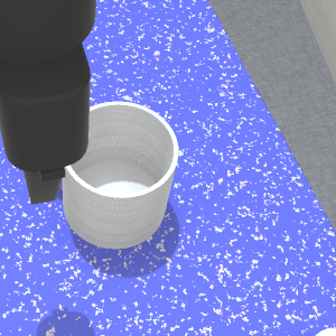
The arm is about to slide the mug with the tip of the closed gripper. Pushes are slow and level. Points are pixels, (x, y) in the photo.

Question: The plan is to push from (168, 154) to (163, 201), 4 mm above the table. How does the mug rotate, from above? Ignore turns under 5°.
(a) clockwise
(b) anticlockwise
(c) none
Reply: a
